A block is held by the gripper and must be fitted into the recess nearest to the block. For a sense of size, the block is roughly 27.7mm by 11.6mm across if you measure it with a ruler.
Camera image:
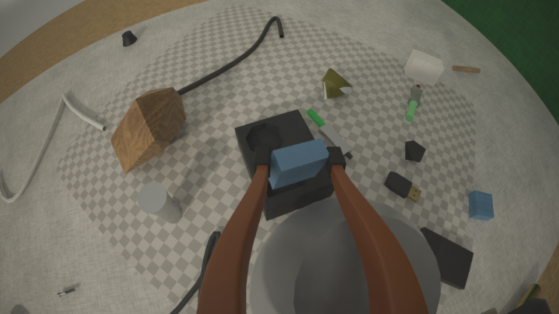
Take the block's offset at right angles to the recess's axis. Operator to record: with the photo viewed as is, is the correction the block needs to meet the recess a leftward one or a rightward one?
Leftward

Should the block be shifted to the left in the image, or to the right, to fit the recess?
It should be shifted to the left.

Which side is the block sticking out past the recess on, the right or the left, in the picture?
right

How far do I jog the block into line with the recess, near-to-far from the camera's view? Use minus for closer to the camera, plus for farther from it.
+6 mm

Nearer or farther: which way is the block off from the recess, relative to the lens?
Nearer

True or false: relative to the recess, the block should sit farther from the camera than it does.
True

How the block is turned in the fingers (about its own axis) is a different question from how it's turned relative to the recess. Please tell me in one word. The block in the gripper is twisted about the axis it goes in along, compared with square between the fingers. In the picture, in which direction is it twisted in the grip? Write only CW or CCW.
CCW

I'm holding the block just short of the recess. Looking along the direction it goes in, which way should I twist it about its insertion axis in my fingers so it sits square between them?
Clockwise

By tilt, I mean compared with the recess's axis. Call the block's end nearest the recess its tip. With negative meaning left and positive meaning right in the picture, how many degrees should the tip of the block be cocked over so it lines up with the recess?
9.4°

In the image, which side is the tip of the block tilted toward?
Left
